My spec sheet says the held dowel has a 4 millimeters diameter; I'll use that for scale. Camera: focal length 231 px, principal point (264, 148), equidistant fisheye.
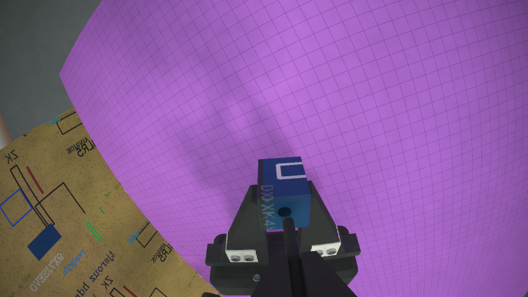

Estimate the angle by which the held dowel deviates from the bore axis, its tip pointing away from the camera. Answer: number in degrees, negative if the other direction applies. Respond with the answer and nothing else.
0

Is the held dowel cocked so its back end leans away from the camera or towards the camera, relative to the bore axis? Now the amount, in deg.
0°

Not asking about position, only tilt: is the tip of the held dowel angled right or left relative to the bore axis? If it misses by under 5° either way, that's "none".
none

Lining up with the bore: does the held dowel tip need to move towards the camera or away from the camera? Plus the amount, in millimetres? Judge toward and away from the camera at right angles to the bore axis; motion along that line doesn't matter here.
2.6 mm towards

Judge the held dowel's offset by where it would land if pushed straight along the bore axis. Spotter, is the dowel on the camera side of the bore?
No

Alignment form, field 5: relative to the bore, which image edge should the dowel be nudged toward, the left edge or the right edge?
Left edge

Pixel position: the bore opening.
(284, 212)

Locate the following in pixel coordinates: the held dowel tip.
(288, 221)

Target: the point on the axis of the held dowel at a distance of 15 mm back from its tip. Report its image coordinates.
(293, 255)

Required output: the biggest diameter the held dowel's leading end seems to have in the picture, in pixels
12

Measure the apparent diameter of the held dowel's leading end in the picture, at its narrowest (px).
8

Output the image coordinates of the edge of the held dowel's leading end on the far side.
(288, 225)

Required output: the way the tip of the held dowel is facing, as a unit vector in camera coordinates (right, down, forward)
[-0.03, -0.46, 0.89]

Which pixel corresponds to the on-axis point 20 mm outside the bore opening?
(289, 258)

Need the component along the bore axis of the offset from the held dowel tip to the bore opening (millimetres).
2.3

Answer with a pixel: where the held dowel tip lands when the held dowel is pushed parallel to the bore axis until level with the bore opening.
(287, 217)

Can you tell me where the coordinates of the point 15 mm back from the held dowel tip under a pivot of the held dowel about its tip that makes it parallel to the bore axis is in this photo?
(292, 256)
